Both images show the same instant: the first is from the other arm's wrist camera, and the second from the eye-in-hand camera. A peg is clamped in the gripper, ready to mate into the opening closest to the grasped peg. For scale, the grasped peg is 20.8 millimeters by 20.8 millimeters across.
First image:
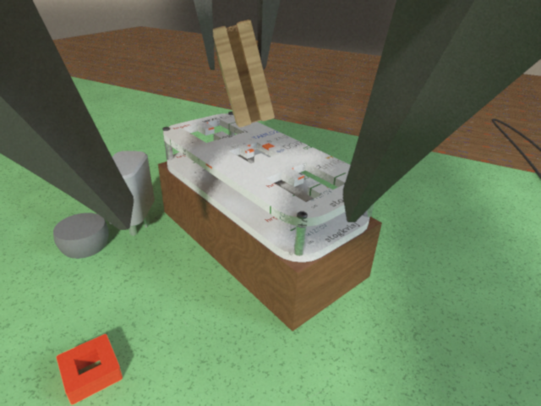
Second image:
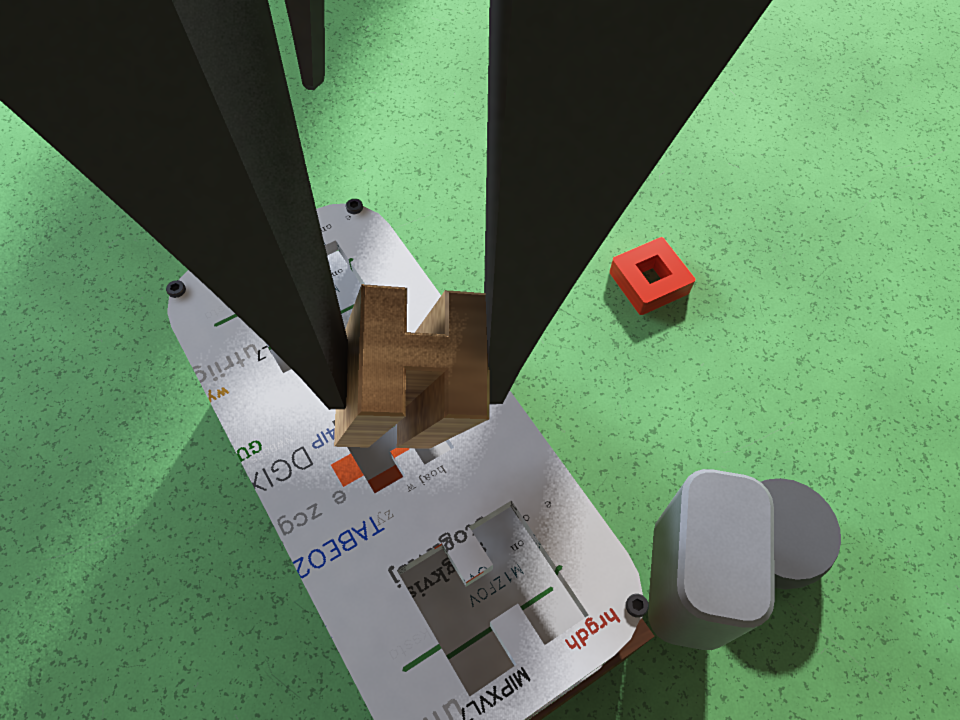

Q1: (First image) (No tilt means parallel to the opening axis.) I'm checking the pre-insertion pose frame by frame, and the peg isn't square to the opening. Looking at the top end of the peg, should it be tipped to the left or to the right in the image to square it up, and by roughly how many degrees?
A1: To the right, about 16°
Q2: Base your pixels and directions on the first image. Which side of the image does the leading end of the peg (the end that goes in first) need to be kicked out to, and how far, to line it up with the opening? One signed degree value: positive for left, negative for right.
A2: 16°
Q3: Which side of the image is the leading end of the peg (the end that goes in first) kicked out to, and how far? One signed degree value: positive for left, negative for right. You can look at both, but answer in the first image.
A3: -16°
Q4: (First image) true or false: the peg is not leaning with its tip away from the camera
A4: true
